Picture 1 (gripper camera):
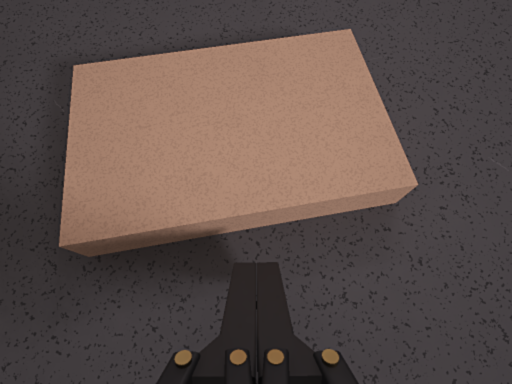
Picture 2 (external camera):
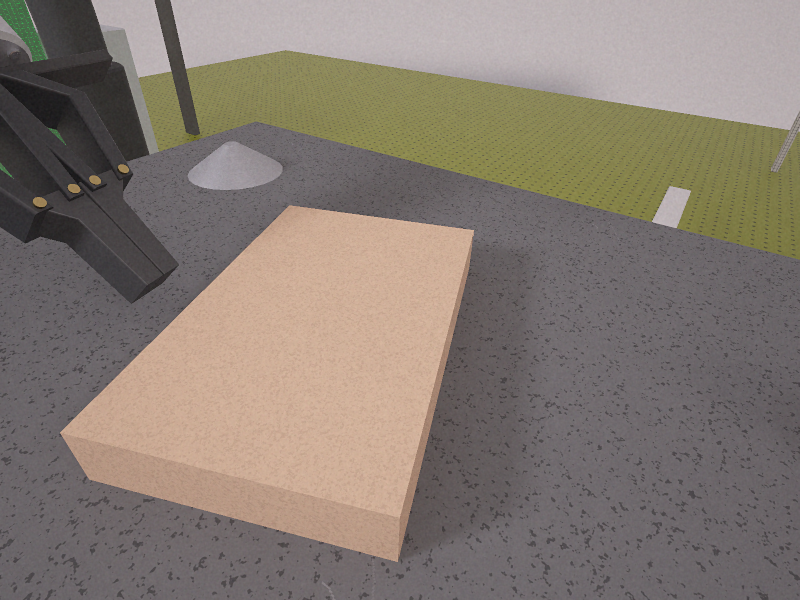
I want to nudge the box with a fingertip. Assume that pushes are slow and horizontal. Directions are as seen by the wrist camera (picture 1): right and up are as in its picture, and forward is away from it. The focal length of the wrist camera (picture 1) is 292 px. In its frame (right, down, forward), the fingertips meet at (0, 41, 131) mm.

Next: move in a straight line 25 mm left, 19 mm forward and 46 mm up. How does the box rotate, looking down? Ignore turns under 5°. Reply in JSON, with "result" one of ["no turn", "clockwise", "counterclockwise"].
{"result": "clockwise"}

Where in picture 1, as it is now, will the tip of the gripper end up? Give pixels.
(206, 183)

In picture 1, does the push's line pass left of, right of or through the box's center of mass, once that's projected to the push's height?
Left of it
